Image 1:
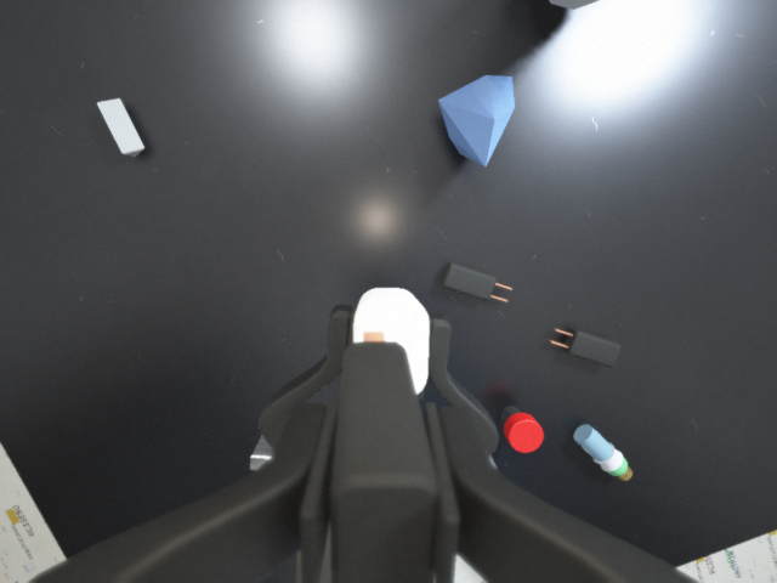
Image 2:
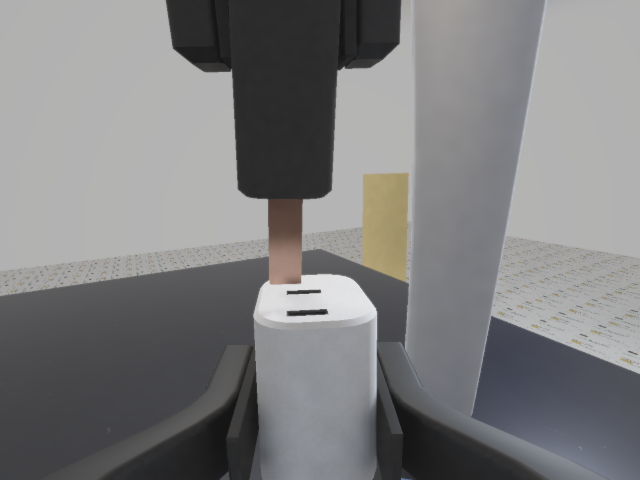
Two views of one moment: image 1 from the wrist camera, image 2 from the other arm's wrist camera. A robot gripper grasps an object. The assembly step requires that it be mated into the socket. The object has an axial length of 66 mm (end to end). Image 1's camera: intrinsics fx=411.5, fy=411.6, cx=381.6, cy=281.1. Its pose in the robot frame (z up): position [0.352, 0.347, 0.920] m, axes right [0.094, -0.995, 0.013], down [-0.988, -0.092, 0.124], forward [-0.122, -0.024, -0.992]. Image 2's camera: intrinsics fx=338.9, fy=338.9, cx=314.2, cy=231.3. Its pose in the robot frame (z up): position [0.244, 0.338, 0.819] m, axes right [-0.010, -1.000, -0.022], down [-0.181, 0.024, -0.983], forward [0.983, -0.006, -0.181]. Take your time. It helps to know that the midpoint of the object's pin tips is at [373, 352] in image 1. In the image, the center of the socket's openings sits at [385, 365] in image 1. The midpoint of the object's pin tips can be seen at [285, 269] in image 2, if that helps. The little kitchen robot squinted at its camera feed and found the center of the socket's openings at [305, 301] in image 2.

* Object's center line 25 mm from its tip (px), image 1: [375, 397]
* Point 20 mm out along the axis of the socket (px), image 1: [387, 385]
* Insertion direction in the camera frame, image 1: [-0.02, -0.07, 1.00]
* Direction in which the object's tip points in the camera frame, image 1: [-0.05, -0.29, 0.96]
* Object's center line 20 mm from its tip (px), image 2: [285, 178]
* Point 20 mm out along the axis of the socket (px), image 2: [302, 203]
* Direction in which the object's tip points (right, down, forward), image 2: [-0.03, 0.94, 0.34]
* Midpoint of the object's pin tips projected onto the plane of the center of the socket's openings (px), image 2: [286, 293]
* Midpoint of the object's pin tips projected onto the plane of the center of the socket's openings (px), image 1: [373, 347]
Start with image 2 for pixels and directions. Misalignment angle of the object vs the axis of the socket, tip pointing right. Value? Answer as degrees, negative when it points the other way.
-2
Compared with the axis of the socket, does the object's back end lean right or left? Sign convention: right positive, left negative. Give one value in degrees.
2
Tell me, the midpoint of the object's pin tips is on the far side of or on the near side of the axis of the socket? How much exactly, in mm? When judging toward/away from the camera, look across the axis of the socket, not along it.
5.5 mm to the far side
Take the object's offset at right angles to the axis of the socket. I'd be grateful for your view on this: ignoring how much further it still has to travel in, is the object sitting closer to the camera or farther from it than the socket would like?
farther
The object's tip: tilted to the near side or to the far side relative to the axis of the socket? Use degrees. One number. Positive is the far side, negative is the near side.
12
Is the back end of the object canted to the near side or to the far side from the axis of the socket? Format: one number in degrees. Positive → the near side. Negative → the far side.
12
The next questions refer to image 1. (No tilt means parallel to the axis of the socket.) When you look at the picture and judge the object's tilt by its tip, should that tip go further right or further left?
The tip should go further right.
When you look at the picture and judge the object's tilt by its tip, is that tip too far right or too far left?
The tip is too far left.
